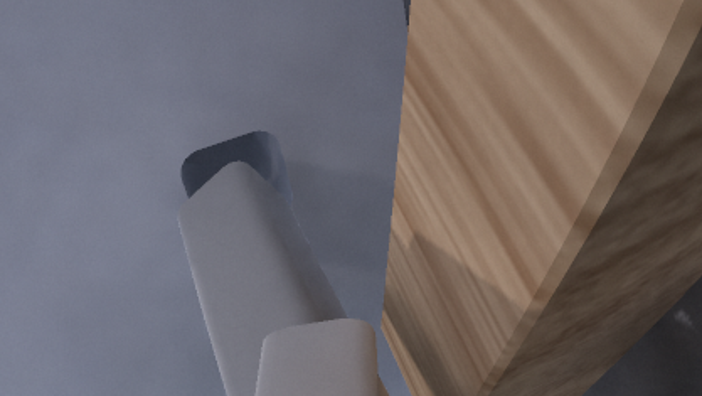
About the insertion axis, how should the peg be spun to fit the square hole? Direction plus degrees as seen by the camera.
CW 27°
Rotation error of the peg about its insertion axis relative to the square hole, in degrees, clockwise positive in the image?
-27
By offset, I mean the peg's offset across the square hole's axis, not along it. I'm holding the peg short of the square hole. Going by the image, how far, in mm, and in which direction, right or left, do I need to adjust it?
2.1 mm, right
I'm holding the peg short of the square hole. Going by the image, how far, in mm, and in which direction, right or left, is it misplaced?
2.1 mm, left
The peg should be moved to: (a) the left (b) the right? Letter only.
b
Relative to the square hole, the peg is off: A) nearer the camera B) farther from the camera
B
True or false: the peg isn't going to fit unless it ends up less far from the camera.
True
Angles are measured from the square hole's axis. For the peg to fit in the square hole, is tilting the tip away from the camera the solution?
Yes
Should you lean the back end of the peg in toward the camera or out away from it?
toward
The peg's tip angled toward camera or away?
toward
